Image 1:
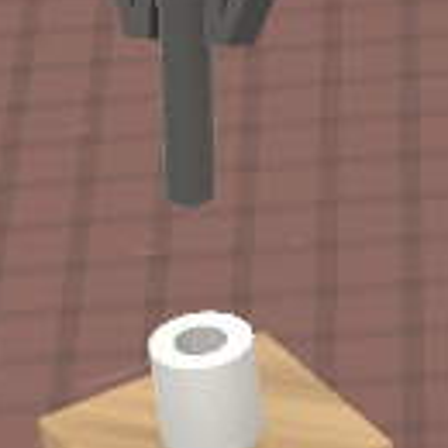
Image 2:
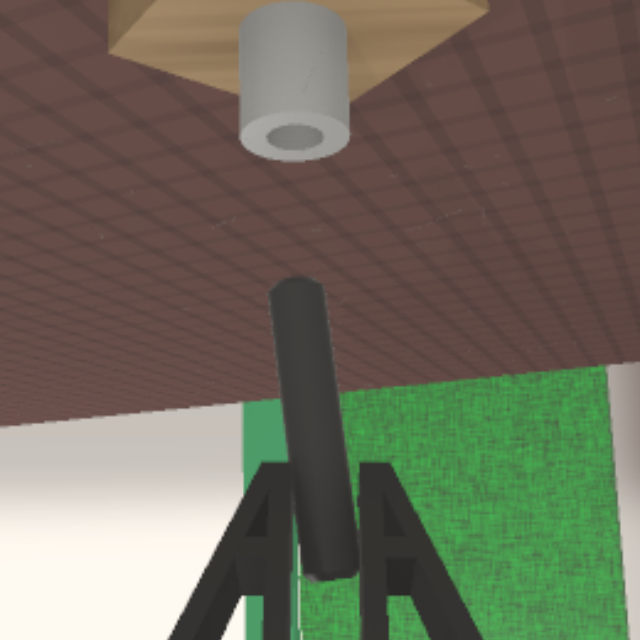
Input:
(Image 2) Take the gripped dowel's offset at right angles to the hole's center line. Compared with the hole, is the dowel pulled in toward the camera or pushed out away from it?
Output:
Pulled in
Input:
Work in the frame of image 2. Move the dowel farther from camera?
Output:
Yes
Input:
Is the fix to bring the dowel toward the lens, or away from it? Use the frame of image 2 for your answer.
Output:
Away from the lens, 4 mm.
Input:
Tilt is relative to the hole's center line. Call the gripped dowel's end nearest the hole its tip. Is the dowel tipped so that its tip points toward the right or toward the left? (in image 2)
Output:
Its tip points toward the left.
